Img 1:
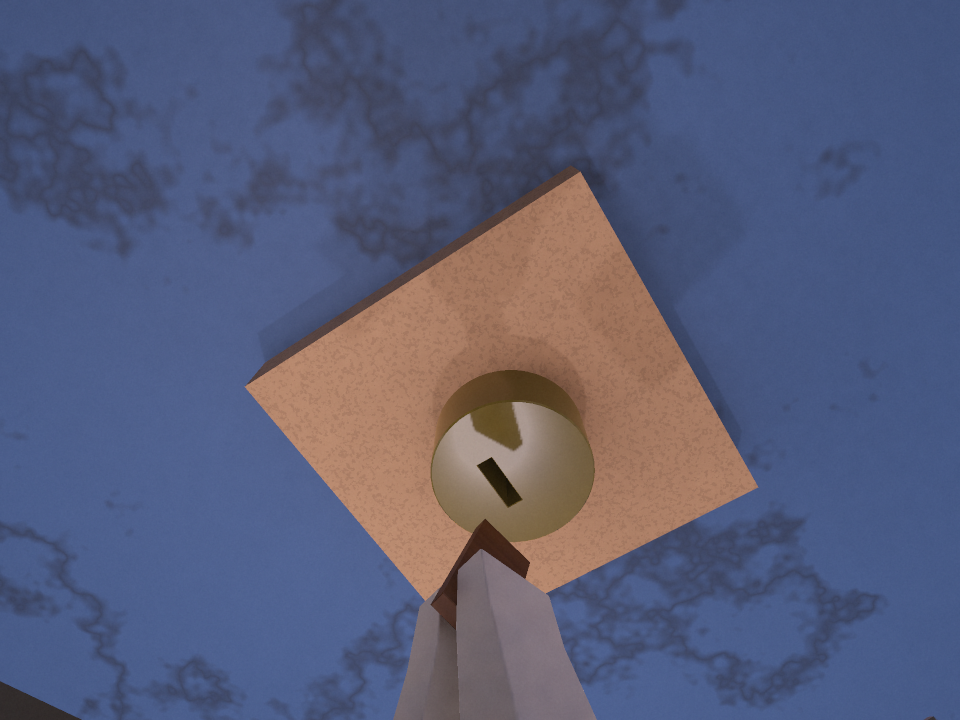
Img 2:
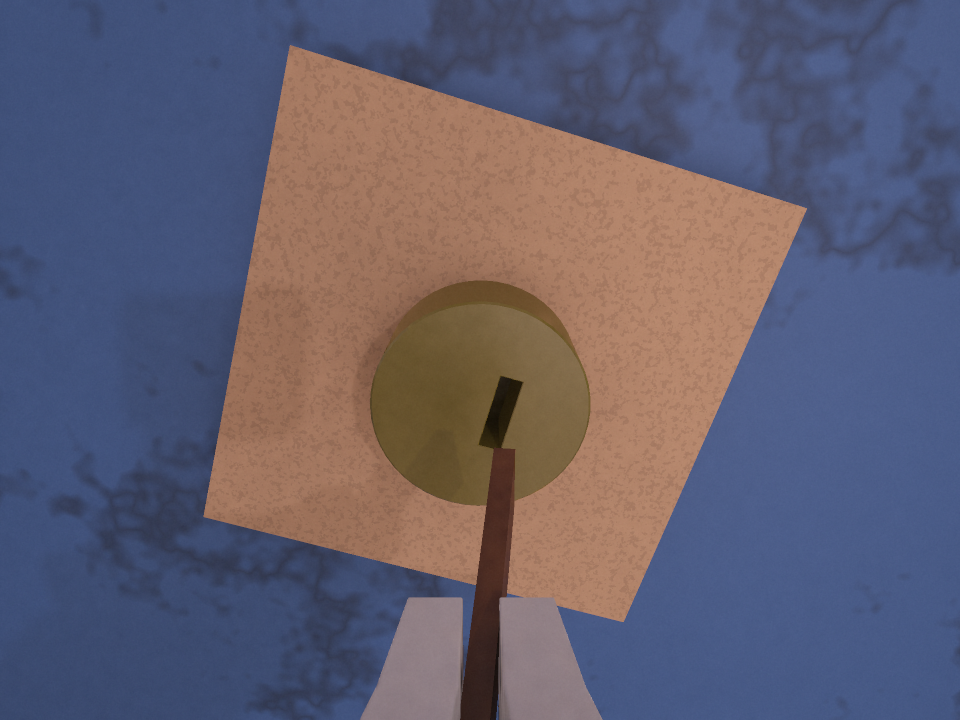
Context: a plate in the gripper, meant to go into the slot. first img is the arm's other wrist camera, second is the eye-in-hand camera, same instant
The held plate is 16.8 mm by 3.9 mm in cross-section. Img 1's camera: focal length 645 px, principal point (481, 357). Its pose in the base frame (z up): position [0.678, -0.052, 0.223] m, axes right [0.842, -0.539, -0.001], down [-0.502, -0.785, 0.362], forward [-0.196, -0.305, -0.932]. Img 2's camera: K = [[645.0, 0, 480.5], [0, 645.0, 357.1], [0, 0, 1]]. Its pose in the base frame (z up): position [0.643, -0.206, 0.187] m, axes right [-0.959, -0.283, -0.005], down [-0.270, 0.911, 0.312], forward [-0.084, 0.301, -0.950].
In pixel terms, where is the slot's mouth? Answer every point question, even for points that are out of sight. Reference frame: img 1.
(499, 482)
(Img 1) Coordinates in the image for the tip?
(502, 544)
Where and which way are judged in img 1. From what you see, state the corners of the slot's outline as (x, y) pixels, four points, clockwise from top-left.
(477, 465), (491, 457), (522, 499), (507, 507)
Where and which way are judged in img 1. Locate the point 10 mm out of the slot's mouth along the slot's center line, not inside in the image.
(500, 500)
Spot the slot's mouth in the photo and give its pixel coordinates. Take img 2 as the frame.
(500, 414)
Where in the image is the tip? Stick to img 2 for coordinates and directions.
(504, 478)
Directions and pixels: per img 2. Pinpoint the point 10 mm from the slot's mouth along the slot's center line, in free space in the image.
(501, 432)
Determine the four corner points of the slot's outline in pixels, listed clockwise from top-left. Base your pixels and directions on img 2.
(500, 376), (522, 382), (499, 450), (478, 445)
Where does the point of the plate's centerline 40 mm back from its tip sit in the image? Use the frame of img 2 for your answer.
(481, 693)
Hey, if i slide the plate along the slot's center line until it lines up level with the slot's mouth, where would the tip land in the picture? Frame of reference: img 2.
(500, 414)
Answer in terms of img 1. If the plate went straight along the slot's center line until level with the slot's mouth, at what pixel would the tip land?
(499, 483)
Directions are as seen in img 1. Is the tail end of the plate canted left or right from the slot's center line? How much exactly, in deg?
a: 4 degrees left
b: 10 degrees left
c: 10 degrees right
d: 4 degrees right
b
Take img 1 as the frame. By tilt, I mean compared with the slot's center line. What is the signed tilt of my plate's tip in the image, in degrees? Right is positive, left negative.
10°
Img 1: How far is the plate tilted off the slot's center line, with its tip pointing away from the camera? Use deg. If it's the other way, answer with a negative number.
18
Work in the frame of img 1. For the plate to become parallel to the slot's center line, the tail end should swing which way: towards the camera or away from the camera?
away
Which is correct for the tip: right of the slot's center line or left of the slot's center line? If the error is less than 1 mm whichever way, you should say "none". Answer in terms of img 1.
none
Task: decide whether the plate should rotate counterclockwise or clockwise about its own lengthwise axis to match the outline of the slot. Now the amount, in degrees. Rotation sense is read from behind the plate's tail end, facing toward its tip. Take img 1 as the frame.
clockwise, 16 degrees
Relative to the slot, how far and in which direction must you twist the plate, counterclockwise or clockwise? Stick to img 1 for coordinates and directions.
Twist it 16° clockwise.
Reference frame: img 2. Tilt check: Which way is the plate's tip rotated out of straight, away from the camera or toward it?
The tip is rotated 19° toward the camera.
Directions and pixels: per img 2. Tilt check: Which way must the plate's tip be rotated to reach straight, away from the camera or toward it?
The tip must be rotated 19° away from the camera.
